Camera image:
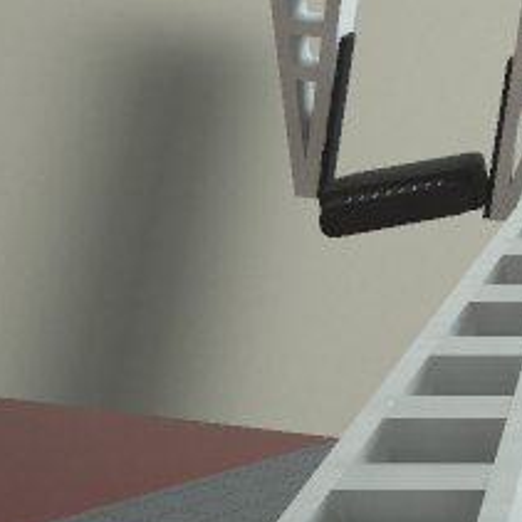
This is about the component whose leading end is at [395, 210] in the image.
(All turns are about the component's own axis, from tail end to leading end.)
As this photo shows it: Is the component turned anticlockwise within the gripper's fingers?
Yes
